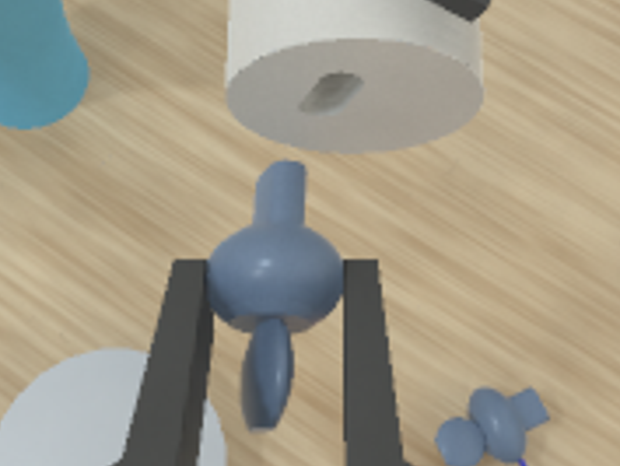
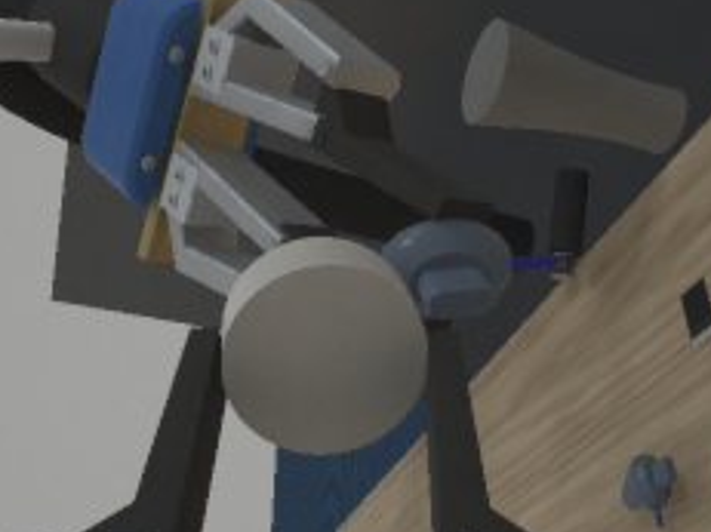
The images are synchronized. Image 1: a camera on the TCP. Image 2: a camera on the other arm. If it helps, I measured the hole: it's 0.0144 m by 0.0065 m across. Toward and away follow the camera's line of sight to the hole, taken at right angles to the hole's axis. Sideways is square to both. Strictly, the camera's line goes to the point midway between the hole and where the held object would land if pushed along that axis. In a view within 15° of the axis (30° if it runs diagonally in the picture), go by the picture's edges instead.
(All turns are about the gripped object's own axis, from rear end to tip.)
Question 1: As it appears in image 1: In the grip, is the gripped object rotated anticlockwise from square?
no

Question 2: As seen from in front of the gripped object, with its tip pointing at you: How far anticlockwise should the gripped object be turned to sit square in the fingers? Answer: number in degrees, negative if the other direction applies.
-22

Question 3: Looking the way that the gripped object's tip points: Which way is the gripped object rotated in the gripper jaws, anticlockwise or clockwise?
clockwise
